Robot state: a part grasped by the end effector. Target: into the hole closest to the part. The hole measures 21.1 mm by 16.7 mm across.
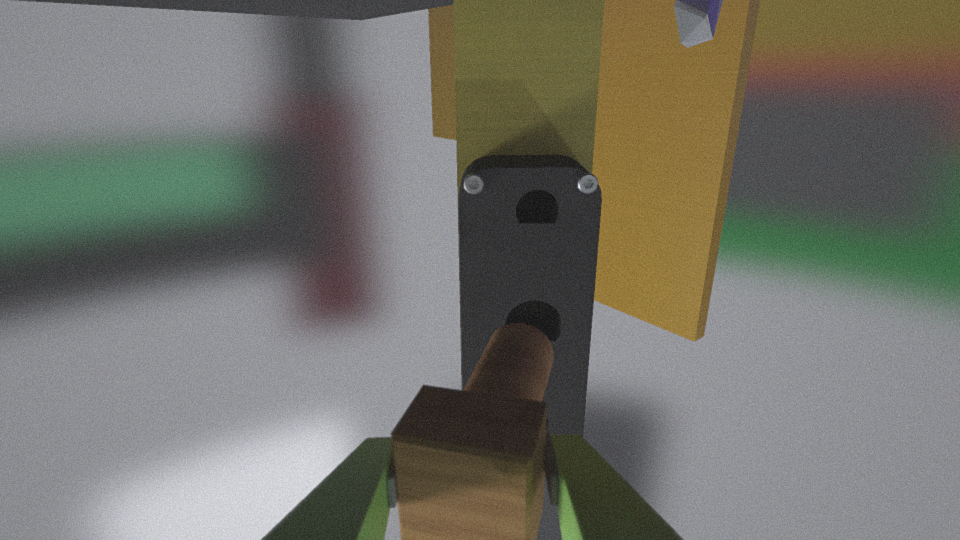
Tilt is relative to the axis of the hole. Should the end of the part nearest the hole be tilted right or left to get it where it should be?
left
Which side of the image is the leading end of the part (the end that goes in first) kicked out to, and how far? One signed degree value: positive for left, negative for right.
-15°
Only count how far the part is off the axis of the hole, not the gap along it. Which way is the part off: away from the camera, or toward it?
toward
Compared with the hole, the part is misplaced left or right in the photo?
Left
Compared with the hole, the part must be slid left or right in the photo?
Right
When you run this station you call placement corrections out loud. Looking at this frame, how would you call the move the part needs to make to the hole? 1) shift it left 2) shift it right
2
